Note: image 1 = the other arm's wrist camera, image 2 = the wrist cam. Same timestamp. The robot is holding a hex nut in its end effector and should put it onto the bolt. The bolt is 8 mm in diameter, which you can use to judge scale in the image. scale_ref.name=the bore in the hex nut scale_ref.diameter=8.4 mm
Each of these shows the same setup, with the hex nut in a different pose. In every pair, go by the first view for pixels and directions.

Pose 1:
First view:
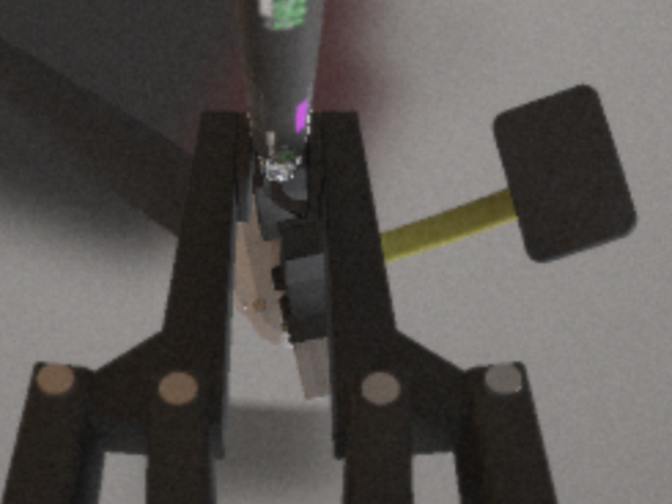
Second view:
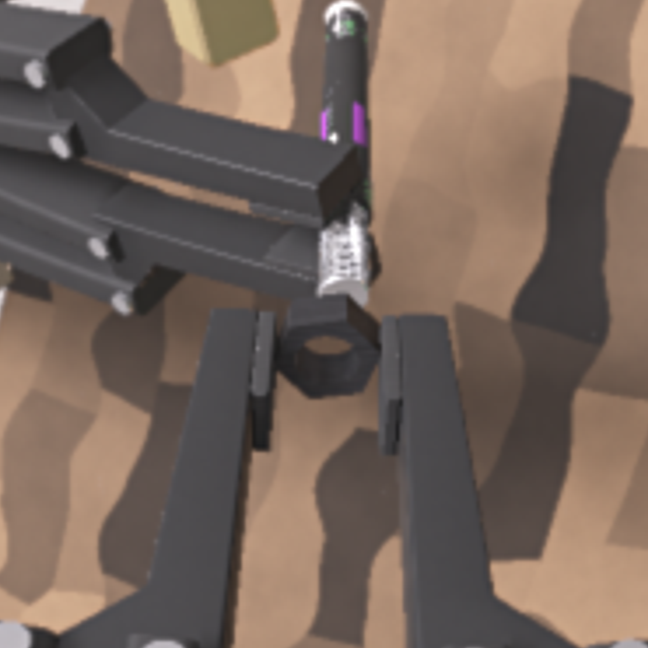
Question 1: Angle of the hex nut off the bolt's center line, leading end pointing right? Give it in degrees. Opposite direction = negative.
-6.0
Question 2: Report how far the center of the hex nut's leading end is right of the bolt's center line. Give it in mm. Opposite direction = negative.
4.5
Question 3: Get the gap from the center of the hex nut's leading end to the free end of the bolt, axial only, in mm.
12.2

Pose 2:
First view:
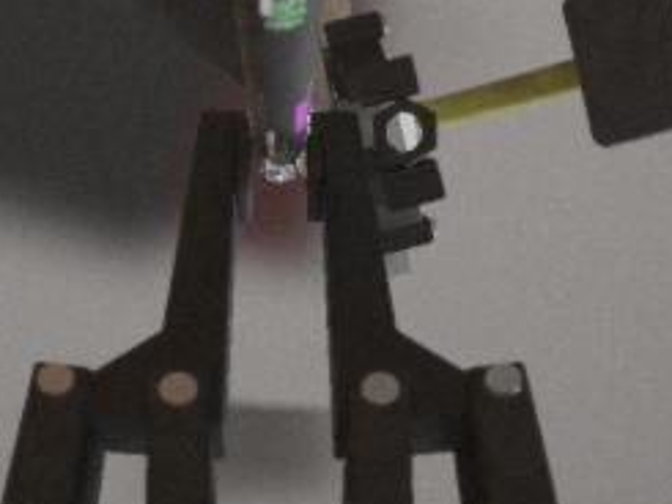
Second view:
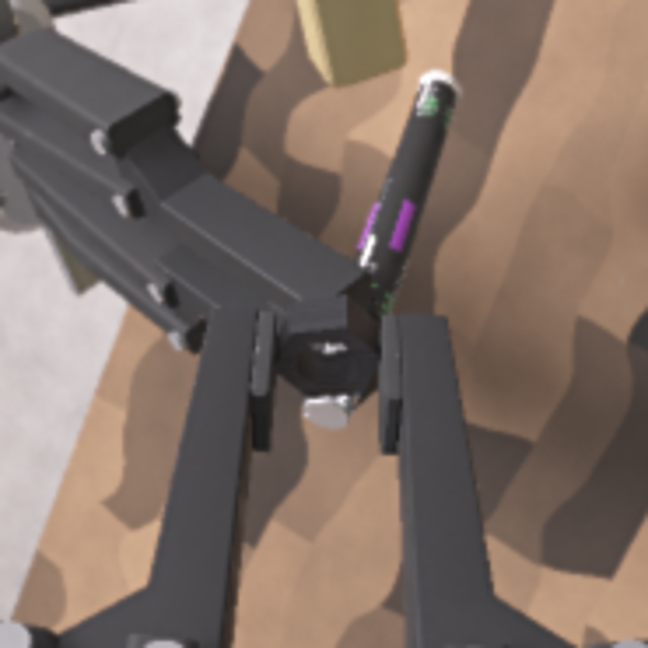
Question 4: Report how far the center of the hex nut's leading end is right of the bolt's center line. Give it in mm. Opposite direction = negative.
22.3
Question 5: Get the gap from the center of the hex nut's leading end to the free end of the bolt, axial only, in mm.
5.1
